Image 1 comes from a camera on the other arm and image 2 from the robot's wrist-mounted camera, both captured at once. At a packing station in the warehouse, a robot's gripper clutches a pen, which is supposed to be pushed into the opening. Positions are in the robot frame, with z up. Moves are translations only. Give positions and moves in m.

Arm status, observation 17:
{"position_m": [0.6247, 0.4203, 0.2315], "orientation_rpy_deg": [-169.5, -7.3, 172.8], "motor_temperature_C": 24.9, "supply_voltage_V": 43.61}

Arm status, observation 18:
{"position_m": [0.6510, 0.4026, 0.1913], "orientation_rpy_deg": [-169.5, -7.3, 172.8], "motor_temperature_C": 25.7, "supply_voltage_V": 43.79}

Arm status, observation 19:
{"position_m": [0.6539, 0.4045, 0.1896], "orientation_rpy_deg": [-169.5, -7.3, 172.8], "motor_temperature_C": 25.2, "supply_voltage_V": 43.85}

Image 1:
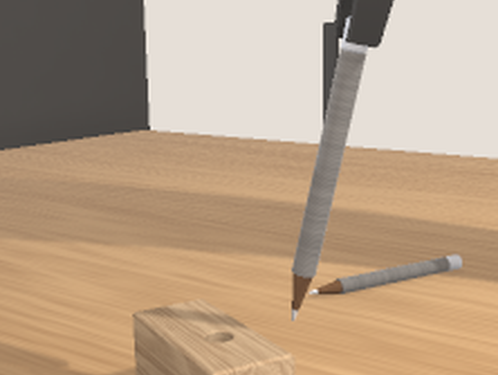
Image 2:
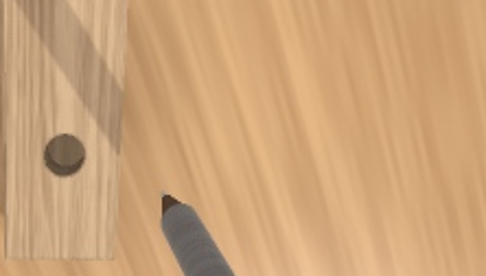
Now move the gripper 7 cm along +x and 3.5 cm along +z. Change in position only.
[0.0700, 0.0000, 0.0350]
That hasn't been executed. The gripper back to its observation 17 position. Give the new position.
[0.6247, 0.4203, 0.2315]
